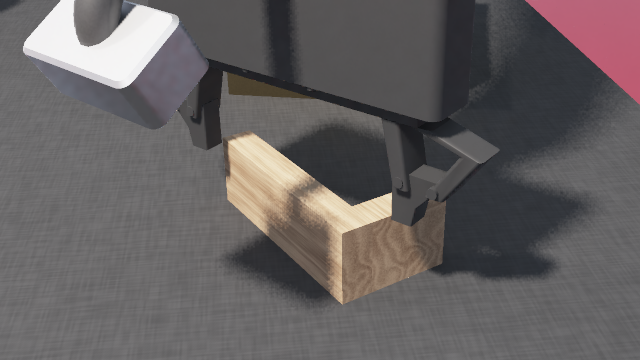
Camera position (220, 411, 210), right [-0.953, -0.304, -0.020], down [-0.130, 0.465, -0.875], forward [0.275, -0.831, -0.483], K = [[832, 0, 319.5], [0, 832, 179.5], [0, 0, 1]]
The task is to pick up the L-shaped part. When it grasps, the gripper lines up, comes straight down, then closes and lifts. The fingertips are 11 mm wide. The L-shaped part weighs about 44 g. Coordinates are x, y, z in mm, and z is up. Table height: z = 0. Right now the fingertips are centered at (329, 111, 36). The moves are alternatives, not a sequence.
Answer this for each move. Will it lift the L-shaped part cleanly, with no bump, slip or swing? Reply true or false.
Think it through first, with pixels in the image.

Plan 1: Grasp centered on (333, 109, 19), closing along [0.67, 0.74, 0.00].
Open fingertips: (185, 238) and (388, 176)
Their height above the table: 19 mm
Way in: clear.
The fingers overlap it by 15 mm from their tips.
Width at the pads: 14 mm
Once gripped, the pads press on it head-on.
Weight: about 44 g
Center of mass: (319, 216), 13 mm horizontally from the middle of where it's gripped
The pads can hold that.
Answer: true

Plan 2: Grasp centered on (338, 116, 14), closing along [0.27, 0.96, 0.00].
Open fingertips: (203, 280) and (339, 175)
Their height above the table: 14 mm
Way in: clear.
The fingers overlap it by 21 mm from their tips.
Width at the pads: 19 mm
Once gripped, the pads press on it head-on.
Weight: about 44 g
Center of mass: (319, 216), 16 mm horizontally from the middle of where it's gripped
The pads can hold that.
Answer: true

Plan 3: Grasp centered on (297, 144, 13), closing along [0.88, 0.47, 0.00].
Open fingertips: (221, 290) and (470, 259)
Their height above the table: 13 mm
Way in: clear.
The fingers overlap it by 22 mm from their tips.
They meet a corner or a slope.
That's too steep for friction to hold.
Answer: false

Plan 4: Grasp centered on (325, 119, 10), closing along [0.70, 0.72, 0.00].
Open fingertips: (192, 270) and (400, 206)
Their height above the table: 10 mm
Way in: clear.
The fingers overlap it by 24 mm from their tips.
Width at the pads: 15 mm
Once gripped, the pads press on it head-on.
Weight: about 44 g
Center of mass: (319, 216), 7 mm horizontally from the middle of where it's gripped
The pads can hold that.
Answer: true

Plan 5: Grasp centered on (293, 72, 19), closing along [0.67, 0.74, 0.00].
Open fingertips: (302, 209) and (483, 153)
Their height above the table: 19 mm
Way in: a finger hits the L-shaped part at (307, 184).
Answer: false

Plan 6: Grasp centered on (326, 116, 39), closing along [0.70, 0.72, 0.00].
Open fingertips: (186, 208) and (401, 150)
Their height above the table: 39 mm
Way in: clear.
Between the pads: nothing. They close 4 mm short of it.
Answer: false

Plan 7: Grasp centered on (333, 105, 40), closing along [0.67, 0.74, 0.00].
Open fingertips: (186, 192) and (392, 134)
Their height above the table: 40 mm
Way in: clear.
Between the pads: nothing. They close 5 mm short of it.
Answer: false

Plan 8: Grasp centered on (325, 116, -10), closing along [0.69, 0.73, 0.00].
Open fingertips: (200, 307) and (400, 240)
Their height above the table: -10 mm
Way in: a finger hits the table at (181, 300).
Answer: false
